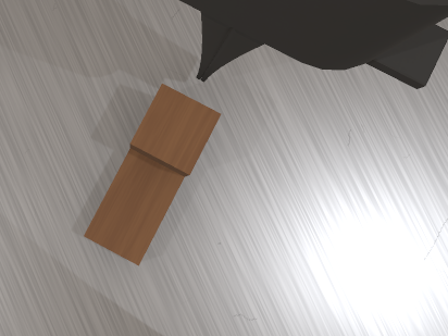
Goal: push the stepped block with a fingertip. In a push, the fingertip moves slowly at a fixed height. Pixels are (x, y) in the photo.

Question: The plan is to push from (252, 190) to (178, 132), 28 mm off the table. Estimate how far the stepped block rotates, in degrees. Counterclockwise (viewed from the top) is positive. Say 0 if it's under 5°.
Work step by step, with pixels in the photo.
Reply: In the photo, it goes mostly left.
The center of mass is at (158, 160).
The push's line passes above the center of mass.
Pushing left, above the center of mass, turns it counterclockwise.
Answer: 17
